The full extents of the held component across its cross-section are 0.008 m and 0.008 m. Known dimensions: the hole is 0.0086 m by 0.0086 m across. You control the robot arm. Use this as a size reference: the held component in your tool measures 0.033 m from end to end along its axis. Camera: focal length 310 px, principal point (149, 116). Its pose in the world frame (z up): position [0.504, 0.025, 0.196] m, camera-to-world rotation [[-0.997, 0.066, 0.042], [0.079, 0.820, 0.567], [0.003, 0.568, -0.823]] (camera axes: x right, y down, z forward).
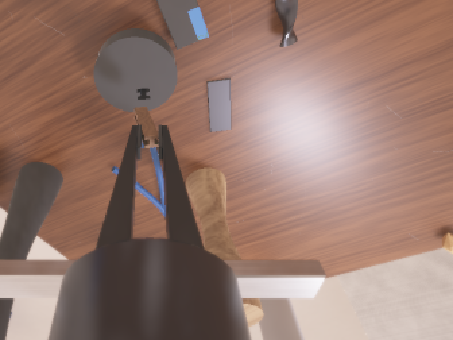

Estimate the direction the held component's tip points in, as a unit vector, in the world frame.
[0.22, 0.05, -0.97]

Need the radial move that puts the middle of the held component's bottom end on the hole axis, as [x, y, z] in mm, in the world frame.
[-1.9, -2.5, 0.0]

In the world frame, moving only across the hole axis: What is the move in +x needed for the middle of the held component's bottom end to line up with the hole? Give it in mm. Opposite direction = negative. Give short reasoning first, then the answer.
Move right ≈ 1.6 mm, along [-0.99, 0.12, 0.00]
Move away from the camera ≈ -2.7 mm, along [0.12, 0.99, 0.00]
x: 1.6 × -0.99 + -2.7 × 0.12 = -1.9 mm
Answer: -1.9

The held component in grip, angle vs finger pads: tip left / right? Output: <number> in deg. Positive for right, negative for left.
-13

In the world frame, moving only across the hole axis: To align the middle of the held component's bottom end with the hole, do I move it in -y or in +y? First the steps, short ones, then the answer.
Move right ≈ 1.6 mm, along [-0.99, 0.12, 0.00]
Move away from the camera ≈ -2.7 mm, along [0.12, 0.99, 0.00]
y: 1.6 × 0.12 + -2.7 × 0.99 = -2.5 mm
Answer: -y

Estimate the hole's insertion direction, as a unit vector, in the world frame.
[0.00, 0.00, -1.00]

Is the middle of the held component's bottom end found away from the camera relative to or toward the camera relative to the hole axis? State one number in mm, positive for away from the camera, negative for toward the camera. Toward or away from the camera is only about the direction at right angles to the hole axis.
2.7

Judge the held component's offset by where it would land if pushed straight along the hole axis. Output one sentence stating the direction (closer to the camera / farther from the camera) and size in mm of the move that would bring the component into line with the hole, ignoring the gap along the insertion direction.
Move it 2.7 mm closer to the camera.

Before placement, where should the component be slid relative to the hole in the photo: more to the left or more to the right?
It should be slid more to the right.

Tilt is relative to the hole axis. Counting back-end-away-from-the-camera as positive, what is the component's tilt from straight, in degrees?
-5 degrees

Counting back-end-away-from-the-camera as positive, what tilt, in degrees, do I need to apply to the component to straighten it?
5 degrees

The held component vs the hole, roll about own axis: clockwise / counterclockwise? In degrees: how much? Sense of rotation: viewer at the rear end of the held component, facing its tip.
Unclear from this view: somewhere between 16° clockwise and 15° counterclockwise. I'd look again from closer, or from another side.

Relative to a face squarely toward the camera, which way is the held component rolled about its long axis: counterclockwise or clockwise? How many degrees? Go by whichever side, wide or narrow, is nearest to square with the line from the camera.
Hard to tell from this view: probably between 26° clockwise and 5° counterclockwise. A closer look or another angle would help.

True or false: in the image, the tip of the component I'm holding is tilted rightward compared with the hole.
False

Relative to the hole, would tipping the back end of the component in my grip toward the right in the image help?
No

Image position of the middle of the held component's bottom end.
(140, 112)

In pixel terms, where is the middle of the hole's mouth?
(143, 94)

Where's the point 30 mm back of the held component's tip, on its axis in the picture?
(150, 138)

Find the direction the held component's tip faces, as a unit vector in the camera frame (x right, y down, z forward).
[-0.22, -0.50, 0.84]

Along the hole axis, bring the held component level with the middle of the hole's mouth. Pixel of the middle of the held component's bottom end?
(140, 97)

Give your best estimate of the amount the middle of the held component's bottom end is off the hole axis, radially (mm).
3.1 mm
